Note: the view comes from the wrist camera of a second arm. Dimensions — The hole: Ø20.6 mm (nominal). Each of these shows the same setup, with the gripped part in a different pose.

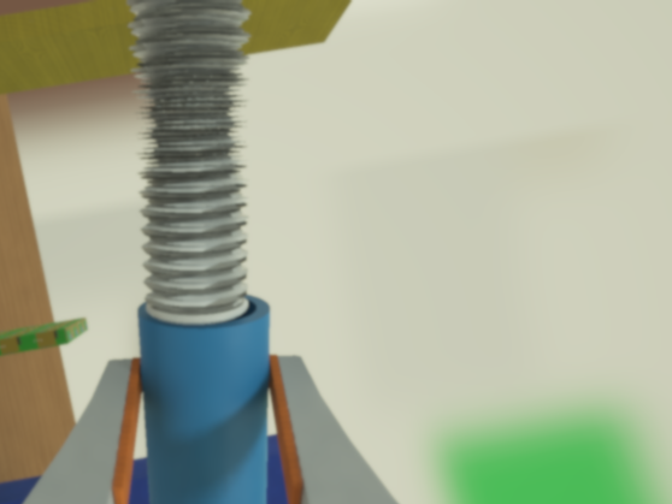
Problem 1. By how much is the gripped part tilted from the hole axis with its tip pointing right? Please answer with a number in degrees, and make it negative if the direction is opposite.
0.0

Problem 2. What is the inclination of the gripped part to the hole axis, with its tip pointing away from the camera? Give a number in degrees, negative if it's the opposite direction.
0.0

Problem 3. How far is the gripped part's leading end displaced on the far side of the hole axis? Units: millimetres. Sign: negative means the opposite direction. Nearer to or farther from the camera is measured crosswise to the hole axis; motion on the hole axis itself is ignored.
-3
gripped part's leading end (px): (196, 309)
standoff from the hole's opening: 0 mm

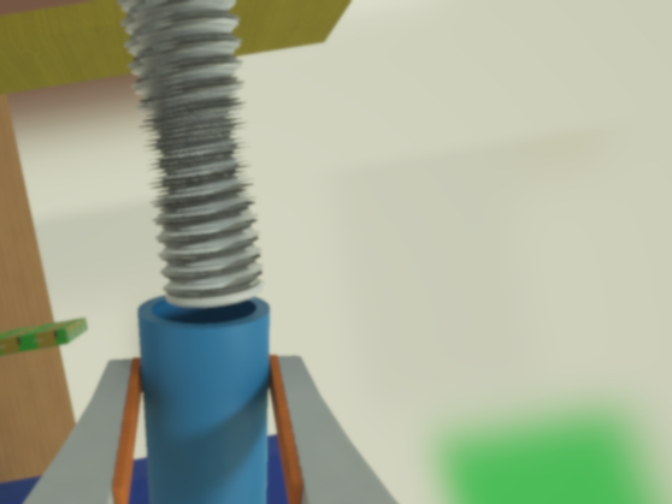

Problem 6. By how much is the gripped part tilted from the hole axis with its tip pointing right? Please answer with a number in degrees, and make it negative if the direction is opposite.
6.3

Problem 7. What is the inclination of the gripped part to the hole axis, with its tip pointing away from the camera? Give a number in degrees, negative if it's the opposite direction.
-2.2

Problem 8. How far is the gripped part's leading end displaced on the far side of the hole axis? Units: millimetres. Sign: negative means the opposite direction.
0
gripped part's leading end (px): (215, 294)
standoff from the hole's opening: 3 mm

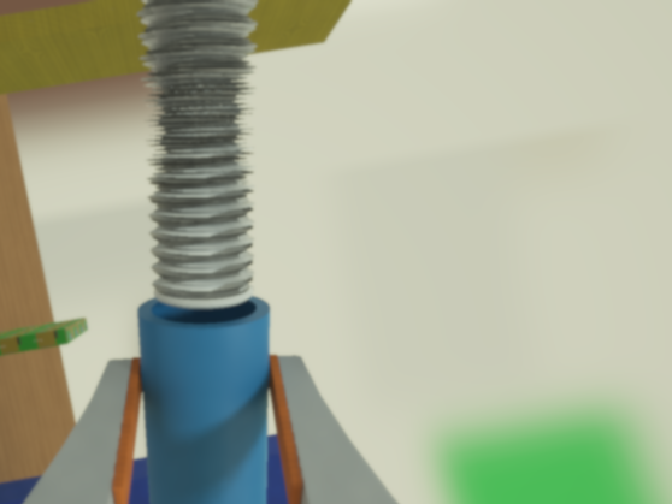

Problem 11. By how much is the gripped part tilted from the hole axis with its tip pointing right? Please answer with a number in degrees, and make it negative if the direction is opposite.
0.0

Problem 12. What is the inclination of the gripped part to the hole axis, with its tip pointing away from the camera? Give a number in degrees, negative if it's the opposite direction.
0.0

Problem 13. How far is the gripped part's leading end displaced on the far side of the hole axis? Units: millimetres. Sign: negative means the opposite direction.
0
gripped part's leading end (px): (203, 295)
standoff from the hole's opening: 2 mm

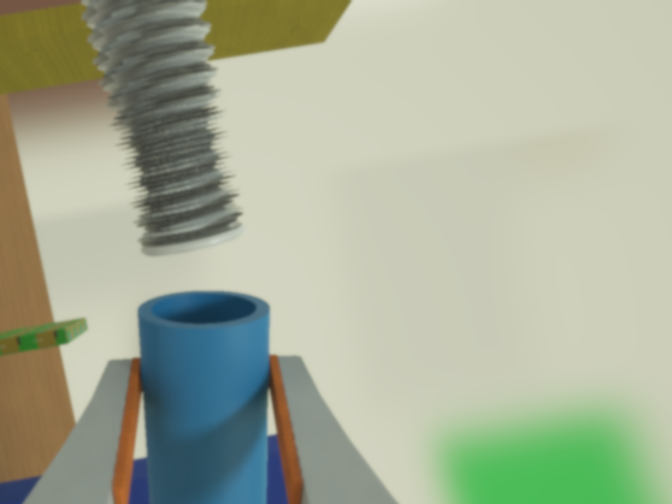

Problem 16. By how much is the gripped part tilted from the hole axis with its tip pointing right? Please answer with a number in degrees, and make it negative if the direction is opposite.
10.7

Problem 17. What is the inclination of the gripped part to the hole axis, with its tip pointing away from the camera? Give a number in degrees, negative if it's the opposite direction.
-2.6

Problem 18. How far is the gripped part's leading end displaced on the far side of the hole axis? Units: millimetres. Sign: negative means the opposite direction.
-5
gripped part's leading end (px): (194, 243)
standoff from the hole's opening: 14 mm

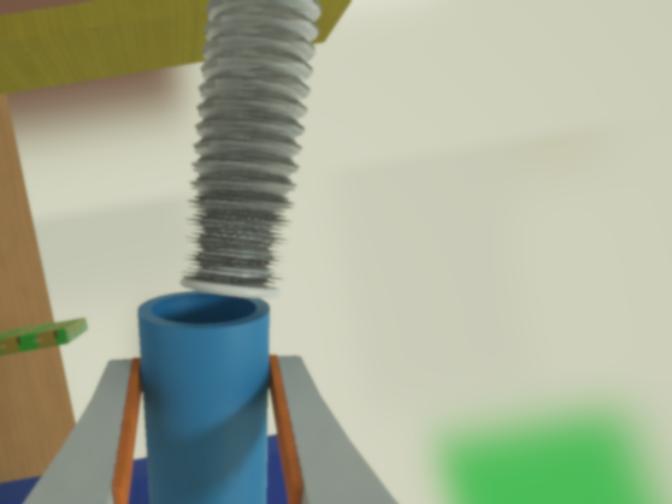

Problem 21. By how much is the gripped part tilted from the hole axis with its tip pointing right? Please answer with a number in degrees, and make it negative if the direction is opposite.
-7.3

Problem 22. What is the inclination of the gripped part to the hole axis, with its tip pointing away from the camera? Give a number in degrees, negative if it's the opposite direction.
-11.2

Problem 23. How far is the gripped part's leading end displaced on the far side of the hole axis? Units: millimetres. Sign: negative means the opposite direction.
-3
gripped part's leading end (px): (230, 291)
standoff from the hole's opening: 4 mm

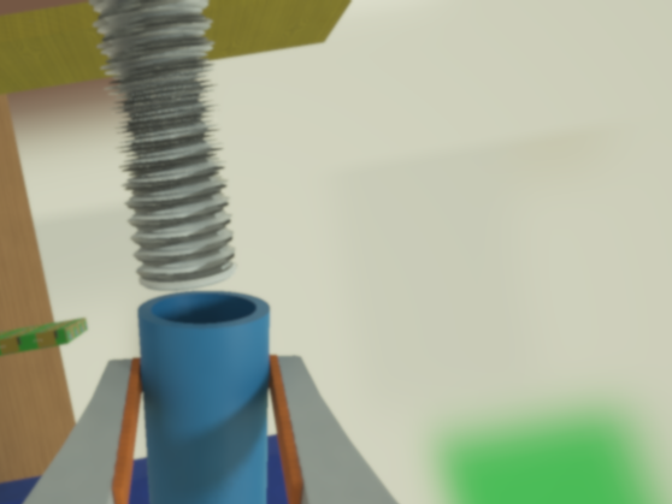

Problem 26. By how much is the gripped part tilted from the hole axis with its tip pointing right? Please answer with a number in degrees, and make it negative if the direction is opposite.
5.9

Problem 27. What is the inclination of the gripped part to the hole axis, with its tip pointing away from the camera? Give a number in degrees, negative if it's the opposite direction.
0.9

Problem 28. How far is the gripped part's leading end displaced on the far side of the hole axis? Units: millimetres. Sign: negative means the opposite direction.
2
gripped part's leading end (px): (188, 277)
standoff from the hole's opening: 6 mm

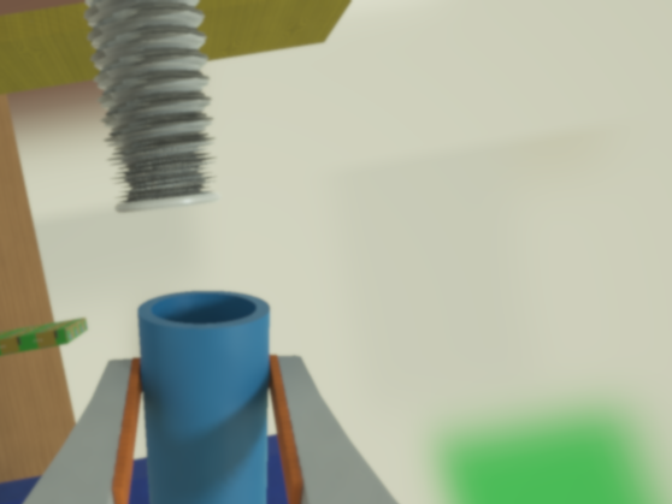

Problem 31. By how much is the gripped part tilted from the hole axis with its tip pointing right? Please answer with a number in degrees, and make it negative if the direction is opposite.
5.0

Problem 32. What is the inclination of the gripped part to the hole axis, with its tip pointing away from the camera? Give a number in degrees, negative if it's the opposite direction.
-5.5

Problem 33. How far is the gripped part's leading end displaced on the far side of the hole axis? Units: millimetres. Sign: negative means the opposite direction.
-1
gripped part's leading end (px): (168, 206)
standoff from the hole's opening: 19 mm

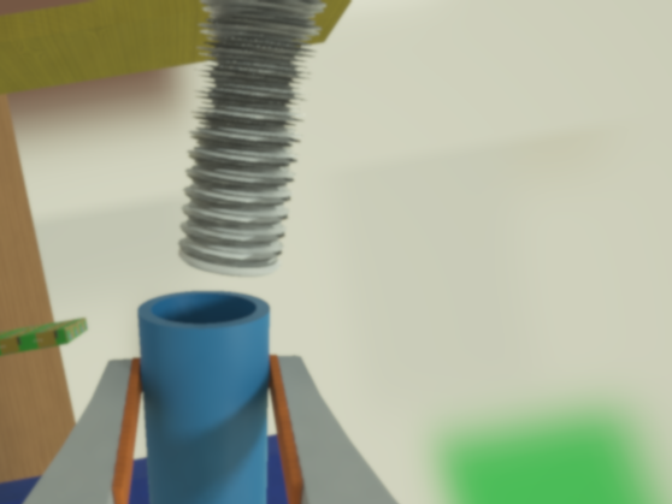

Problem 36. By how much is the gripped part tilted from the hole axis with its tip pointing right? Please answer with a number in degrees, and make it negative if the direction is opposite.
-7.6

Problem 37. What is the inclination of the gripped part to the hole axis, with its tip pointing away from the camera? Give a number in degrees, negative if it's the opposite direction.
3.9

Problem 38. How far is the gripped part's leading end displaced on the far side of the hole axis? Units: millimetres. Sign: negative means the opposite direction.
-1
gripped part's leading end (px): (228, 261)
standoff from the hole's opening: 9 mm
